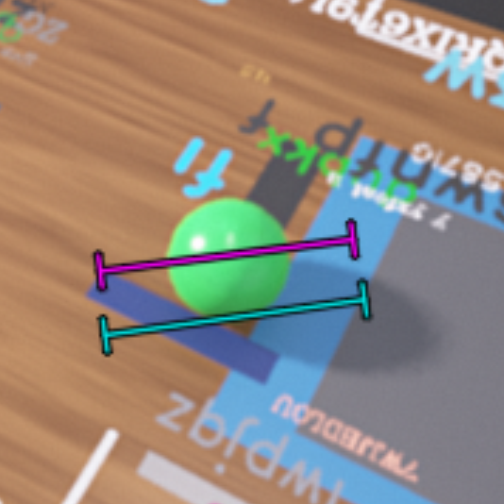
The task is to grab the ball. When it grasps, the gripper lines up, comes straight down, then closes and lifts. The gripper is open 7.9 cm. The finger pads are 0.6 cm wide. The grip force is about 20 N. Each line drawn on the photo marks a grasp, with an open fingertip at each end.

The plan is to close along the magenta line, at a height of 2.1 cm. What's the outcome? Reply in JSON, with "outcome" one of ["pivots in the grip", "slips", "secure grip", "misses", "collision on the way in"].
{"outcome": "secure grip"}
